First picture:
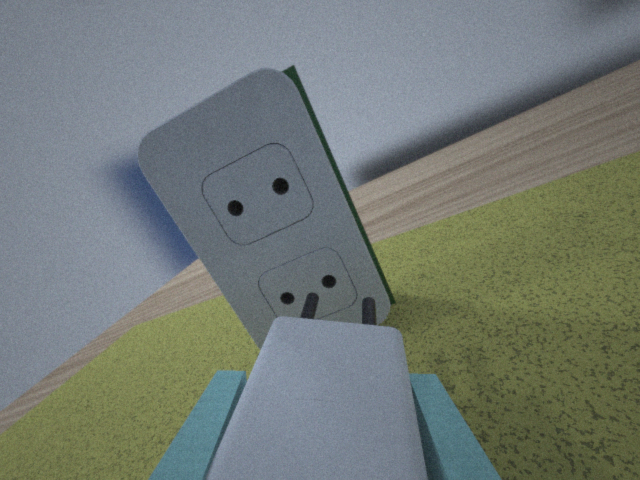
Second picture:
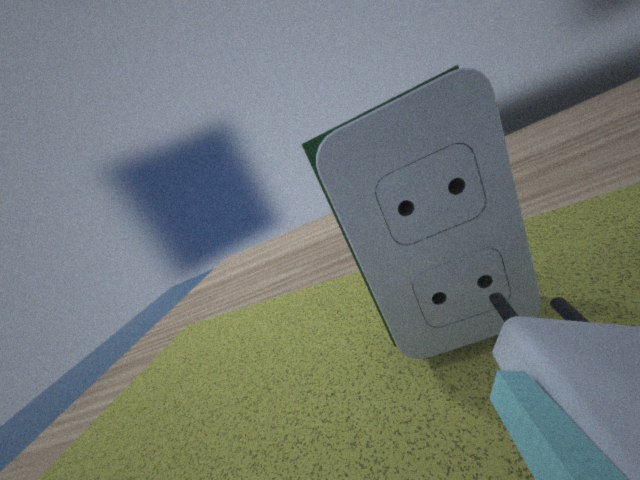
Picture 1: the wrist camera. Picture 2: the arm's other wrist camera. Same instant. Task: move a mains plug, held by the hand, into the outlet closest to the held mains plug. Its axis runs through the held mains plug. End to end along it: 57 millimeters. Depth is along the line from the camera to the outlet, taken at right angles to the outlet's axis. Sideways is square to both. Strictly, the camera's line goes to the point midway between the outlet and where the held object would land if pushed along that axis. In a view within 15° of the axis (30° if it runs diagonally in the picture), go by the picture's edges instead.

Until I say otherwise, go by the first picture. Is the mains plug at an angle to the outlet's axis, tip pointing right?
Yes

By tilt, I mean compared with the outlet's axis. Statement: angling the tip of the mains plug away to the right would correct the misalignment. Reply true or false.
false

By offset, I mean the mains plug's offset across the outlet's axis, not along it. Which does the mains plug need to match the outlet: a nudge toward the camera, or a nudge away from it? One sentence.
It needs a nudge away from the camera.

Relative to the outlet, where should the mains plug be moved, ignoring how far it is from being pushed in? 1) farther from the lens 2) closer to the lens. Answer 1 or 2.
1

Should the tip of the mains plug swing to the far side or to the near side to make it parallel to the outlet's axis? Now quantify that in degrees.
8° to the far side

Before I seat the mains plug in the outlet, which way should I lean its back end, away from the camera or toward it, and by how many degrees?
Toward the camera, by 8 degrees.

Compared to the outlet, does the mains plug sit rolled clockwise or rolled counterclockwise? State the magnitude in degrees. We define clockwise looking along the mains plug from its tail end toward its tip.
25° clockwise

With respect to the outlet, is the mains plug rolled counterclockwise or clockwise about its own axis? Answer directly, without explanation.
Clockwise

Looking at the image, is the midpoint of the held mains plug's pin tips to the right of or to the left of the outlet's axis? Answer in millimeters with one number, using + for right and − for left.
+12.3
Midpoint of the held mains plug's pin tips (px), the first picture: (340, 298)
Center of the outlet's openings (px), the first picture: (307, 290)
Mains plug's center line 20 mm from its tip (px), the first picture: (334, 346)
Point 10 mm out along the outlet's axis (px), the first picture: (306, 303)
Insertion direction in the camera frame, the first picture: [0.02, -0.32, 0.95]
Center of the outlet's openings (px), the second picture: (461, 290)
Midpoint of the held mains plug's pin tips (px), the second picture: (525, 298)
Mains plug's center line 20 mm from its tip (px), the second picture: (567, 346)
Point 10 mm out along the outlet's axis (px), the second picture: (475, 303)
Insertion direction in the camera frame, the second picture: [0.02, -0.32, 0.95]
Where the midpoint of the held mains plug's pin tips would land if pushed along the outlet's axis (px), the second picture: (495, 277)
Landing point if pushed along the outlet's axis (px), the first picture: (338, 277)
